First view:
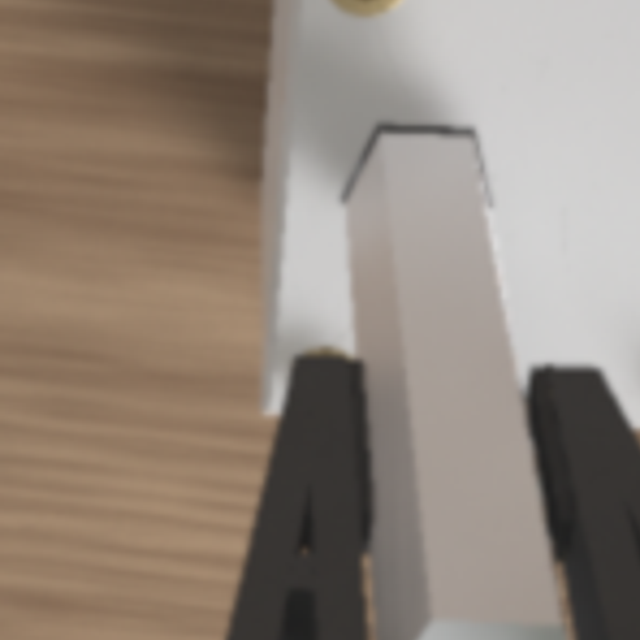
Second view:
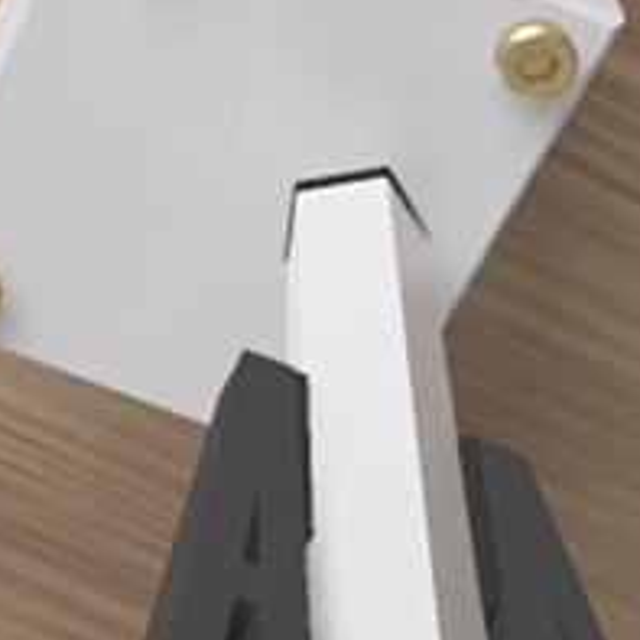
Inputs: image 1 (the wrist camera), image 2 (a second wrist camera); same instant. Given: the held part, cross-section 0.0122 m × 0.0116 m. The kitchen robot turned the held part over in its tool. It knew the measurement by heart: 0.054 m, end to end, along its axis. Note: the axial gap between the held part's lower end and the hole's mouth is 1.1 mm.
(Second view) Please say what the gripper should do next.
It's lined up and straight, so push it straight in.
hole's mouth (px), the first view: (418, 182)
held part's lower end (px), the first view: (419, 188)
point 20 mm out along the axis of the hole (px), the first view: (437, 327)
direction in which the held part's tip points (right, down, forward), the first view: [0.04, -0.64, 0.77]
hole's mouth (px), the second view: (353, 228)
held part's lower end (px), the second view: (353, 237)
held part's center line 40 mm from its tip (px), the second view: (380, 590)
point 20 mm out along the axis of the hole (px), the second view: (365, 377)
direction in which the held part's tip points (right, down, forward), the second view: [0.03, -0.38, 0.93]
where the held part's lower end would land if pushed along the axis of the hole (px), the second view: (352, 230)
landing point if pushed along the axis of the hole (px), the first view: (418, 181)
